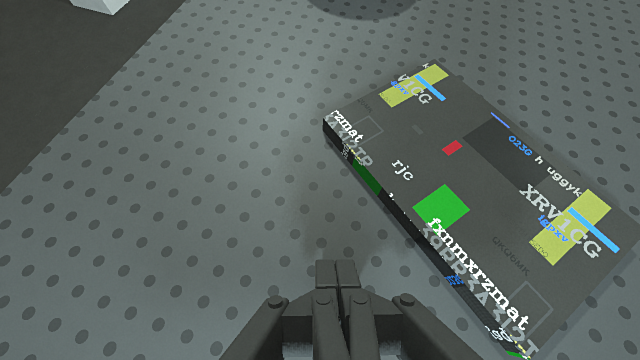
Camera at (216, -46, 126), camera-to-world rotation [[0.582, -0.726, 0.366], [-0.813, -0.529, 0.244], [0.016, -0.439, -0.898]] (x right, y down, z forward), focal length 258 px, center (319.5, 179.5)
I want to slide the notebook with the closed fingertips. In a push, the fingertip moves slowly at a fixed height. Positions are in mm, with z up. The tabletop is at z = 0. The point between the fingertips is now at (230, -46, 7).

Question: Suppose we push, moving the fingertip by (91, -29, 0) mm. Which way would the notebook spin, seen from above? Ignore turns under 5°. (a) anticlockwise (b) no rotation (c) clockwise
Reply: b

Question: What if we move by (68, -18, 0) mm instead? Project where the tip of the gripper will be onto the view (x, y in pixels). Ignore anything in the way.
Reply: (438, 184)

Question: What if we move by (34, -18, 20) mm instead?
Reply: (423, 226)
